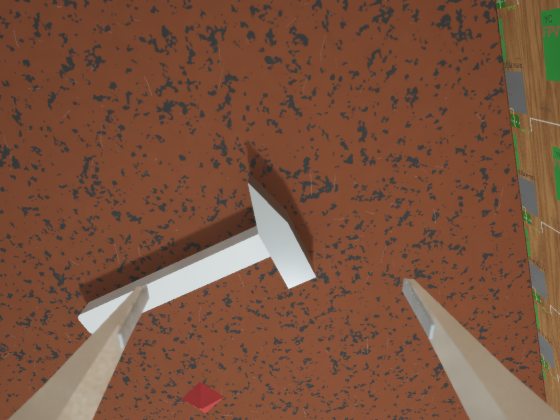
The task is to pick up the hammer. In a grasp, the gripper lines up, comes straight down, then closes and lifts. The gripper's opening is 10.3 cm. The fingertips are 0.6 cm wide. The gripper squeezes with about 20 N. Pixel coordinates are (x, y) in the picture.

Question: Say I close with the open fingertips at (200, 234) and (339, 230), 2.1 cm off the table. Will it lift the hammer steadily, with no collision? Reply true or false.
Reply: true
